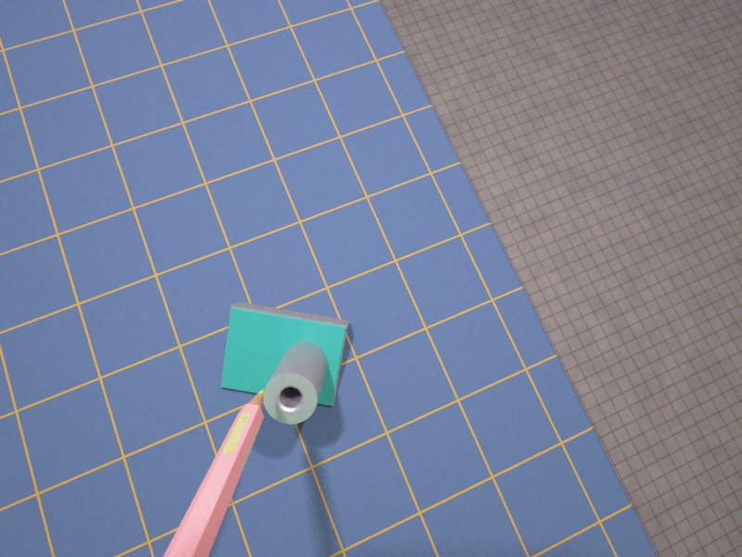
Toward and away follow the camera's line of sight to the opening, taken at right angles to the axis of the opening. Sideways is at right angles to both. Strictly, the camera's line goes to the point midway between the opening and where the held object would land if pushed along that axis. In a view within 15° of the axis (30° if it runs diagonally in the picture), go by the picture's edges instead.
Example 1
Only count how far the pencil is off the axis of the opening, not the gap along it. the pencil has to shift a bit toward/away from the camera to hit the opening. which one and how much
away, 5 mm
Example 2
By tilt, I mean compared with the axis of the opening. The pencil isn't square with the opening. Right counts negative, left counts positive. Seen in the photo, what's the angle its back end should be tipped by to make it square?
3°
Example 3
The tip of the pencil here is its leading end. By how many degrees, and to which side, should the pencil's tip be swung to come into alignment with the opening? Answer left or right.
3 degrees, right
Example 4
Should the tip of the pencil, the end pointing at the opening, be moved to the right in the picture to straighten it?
Yes
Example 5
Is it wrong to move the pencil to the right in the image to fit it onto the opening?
No
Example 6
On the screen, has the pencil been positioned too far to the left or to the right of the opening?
It has been positioned too far to the left.
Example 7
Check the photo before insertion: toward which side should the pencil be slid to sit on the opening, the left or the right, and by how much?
The right, 12 mm
